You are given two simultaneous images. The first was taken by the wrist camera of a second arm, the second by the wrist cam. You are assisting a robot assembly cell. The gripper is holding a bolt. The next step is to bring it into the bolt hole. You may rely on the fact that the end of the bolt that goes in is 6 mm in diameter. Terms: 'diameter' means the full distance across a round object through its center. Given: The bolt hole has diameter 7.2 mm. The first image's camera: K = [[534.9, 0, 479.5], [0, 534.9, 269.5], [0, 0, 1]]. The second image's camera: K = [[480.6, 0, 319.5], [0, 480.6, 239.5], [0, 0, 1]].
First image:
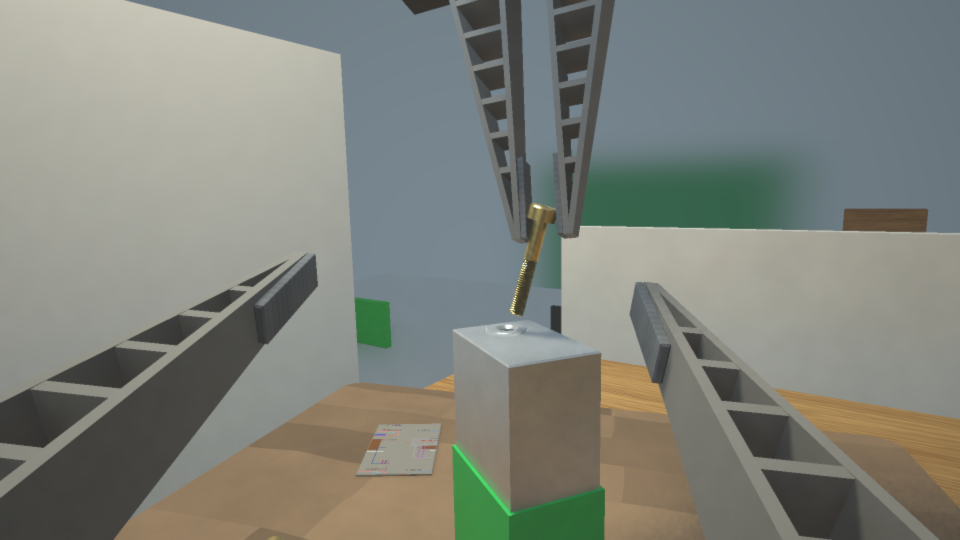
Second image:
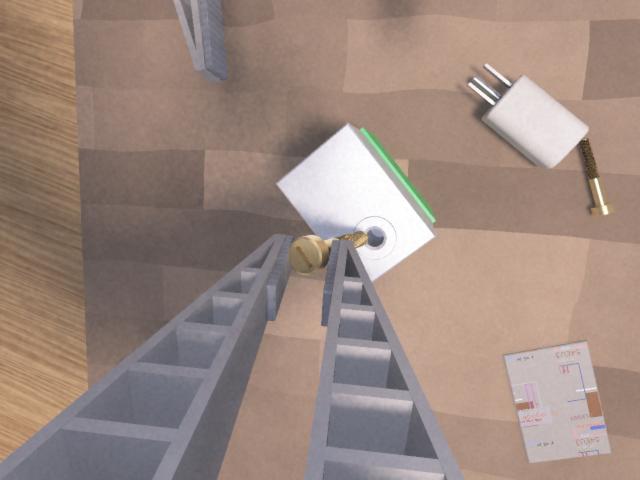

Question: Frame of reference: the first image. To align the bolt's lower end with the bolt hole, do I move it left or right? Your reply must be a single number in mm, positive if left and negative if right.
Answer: 4.2
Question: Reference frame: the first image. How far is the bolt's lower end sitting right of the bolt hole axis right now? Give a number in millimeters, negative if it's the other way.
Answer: 4.2
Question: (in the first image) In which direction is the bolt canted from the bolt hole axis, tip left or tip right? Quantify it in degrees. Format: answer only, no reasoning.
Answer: left, 15 degrees
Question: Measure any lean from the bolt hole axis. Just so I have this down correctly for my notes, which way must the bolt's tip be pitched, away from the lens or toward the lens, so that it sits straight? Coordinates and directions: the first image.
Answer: Toward
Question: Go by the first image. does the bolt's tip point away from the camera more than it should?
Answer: yes
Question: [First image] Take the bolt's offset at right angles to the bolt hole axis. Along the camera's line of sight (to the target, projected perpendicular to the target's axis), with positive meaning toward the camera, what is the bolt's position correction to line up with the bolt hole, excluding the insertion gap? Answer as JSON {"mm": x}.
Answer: {"mm": -1.7}
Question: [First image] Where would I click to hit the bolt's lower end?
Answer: [516, 313]
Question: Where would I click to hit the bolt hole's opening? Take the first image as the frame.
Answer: [506, 327]
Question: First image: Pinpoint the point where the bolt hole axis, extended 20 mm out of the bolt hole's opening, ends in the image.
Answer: [505, 280]
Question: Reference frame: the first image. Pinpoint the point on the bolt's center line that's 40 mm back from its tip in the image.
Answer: [541, 219]
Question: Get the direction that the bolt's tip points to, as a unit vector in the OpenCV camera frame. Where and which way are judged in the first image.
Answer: [-0.23, 0.94, 0.24]
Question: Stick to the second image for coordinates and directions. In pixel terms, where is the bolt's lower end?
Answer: [360, 238]
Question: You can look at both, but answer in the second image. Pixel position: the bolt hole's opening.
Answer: [374, 238]
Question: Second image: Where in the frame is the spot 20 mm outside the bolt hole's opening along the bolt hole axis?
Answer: [369, 247]
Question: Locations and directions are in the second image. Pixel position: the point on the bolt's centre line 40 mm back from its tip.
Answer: [312, 253]
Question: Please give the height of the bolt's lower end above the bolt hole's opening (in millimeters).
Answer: 6.5 mm
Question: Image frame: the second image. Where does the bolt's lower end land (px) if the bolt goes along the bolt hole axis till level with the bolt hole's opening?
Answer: [362, 236]
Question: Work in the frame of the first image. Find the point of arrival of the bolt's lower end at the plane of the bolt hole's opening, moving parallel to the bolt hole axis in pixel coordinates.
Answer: [516, 328]
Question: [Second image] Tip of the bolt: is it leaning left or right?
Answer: Right.
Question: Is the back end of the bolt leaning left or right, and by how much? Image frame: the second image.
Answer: Left, 15°
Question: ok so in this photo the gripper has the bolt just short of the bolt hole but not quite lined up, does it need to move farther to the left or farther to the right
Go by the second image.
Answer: farther to the right
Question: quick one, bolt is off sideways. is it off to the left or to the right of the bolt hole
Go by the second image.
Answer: to the left
